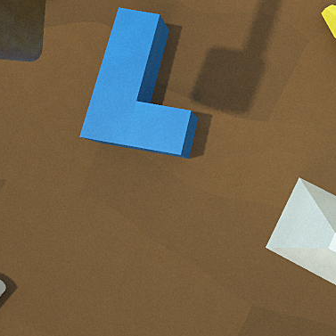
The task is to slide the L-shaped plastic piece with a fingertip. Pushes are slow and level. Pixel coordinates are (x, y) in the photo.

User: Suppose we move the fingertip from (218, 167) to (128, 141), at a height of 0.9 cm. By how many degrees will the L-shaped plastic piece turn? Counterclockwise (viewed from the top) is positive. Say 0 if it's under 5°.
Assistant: -30

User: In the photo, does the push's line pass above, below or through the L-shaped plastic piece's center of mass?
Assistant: Below it

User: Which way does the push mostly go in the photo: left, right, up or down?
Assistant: left
